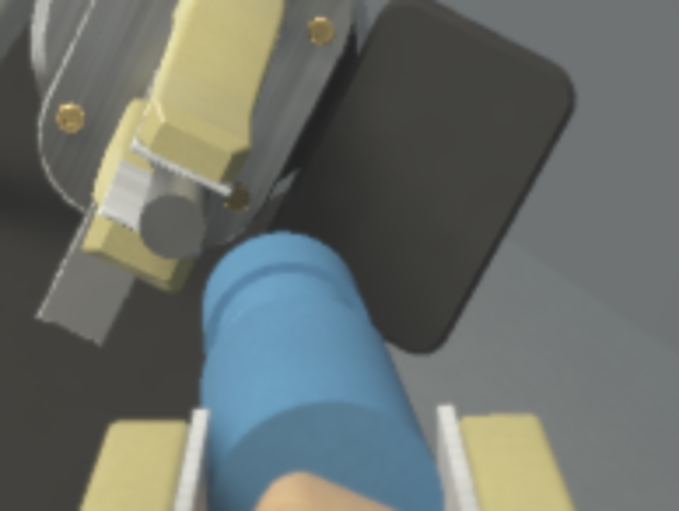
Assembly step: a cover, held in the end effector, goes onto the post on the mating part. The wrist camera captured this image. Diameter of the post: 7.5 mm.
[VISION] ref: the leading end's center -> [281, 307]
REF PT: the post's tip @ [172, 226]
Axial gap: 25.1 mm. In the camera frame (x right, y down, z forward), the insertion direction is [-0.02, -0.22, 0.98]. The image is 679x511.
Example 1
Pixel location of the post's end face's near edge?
[173, 194]
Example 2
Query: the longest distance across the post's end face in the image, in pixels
68 px
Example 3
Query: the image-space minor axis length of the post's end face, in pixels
64 px
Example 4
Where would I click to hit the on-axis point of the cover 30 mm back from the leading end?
[311, 445]
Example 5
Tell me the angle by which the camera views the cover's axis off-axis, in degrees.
20°
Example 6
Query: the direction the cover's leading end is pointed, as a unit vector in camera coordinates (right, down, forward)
[-0.07, -0.21, 0.97]
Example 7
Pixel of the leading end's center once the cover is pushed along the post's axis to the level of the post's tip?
[275, 232]
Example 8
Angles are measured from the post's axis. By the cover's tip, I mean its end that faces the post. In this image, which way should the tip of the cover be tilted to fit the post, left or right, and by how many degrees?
Right, 3 degrees
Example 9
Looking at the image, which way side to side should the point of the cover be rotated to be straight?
Right
